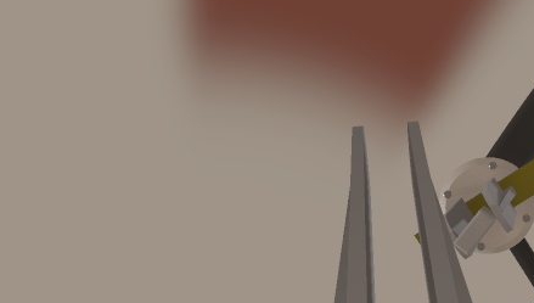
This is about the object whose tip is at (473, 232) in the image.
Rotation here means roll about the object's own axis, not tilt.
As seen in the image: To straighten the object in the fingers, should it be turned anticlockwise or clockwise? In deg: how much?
Clockwise, 19°
